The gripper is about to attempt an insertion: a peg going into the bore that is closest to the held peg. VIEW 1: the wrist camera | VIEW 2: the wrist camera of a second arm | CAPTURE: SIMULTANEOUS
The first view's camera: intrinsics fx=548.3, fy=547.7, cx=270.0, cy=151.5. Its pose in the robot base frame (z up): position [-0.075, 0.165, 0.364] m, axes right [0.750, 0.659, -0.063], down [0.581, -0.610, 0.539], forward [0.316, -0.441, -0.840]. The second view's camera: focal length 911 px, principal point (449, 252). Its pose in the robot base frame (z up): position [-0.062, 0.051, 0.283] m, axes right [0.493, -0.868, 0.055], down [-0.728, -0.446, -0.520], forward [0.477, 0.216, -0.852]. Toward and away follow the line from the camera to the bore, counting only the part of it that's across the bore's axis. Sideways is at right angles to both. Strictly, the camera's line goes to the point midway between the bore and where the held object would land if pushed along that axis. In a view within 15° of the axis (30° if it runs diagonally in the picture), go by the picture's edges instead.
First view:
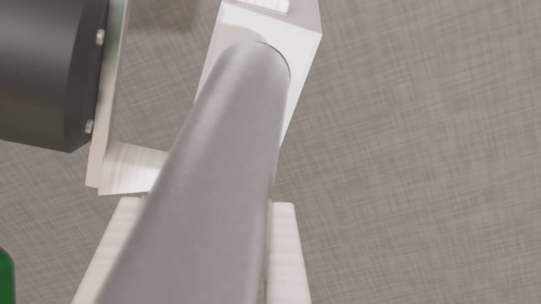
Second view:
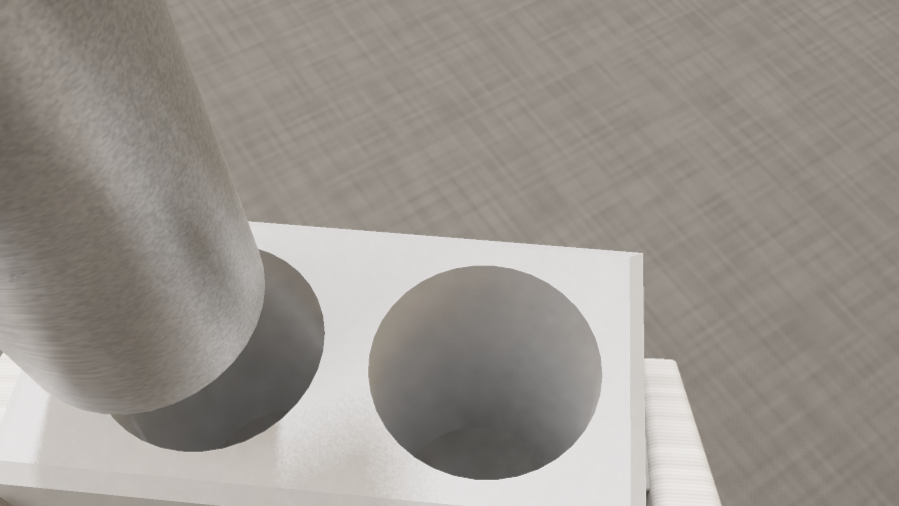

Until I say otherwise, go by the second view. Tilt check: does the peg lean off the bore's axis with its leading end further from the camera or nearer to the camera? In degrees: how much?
Further, 2.4°
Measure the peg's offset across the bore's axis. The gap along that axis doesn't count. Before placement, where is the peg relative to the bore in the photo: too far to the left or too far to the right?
It's too far to the left.
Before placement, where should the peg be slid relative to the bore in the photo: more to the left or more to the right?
It should be slid more to the right.
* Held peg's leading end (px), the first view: (251, 78)
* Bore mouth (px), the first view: (253, 76)
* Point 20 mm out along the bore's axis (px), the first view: (249, 99)
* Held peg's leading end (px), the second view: (139, 295)
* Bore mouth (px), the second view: (209, 341)
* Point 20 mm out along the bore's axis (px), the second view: (161, 248)
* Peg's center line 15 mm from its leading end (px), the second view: (89, 218)
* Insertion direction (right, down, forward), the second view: [0.01, 0.53, 0.85]
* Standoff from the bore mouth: 12.3 mm
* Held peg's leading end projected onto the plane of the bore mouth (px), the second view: (171, 347)
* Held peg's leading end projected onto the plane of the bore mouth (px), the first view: (253, 65)
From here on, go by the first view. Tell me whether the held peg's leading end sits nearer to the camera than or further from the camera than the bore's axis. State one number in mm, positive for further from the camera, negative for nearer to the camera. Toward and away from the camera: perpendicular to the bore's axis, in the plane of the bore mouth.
-4.2
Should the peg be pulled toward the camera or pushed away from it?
pushed
